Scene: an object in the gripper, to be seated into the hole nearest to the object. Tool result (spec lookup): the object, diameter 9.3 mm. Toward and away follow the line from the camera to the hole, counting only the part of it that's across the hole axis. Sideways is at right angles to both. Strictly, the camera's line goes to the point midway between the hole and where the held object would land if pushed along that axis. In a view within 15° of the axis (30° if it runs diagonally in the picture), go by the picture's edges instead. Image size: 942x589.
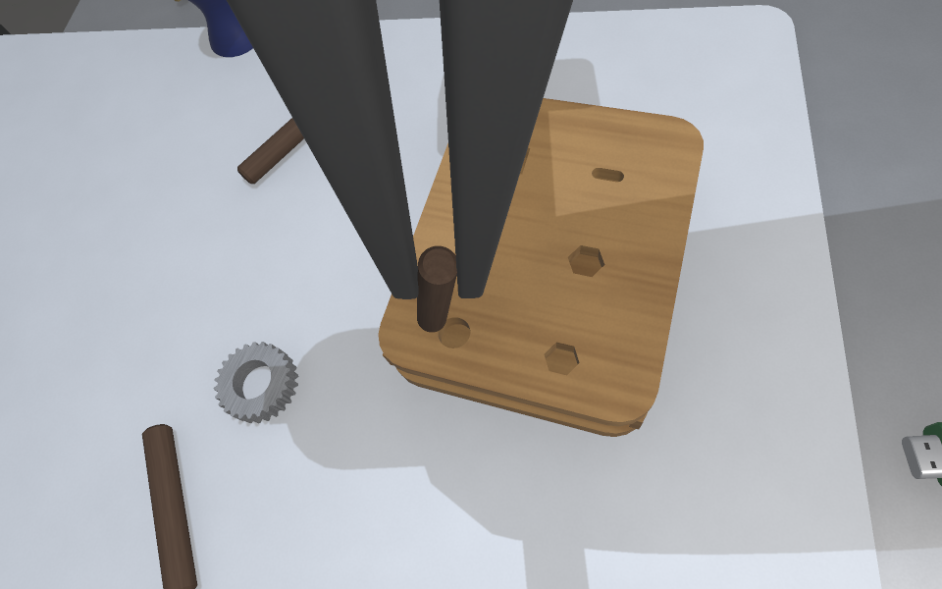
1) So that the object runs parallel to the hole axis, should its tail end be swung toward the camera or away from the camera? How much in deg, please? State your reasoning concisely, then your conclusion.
Tip at (431, 318)
50 mm back along its center line: (437, 269)
If it were straight, that would be at (390, 241)
The difference has a component of 41.9 px toward the camera
At about 3.67 px/mm, that's 41.9 / 3.67 = 11.4 mm
Its tail end leans asin(11.4 / 50) = 13° that way, so its tip points away from the camera
Answer: 13° away
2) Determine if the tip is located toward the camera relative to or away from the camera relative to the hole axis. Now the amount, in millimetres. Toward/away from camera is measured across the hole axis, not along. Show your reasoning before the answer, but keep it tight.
Tip at (431, 318), hole at (454, 332)
Gap along the axis ≈ 1.1 mm
Pushed straight in, it lands at (432, 319)
Its miss has a component of 21.2 px away from the camera
Scale that way ≈ 2.93 px/mm
Offset = 21.2 / 2.93 = 7.2 mm
Answer: 7.2 mm away
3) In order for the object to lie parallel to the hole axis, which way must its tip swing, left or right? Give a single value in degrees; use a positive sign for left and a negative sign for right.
-8
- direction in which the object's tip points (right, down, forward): [-0.10, 0.26, 0.96]
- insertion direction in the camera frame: [0.13, 0.40, 0.91]
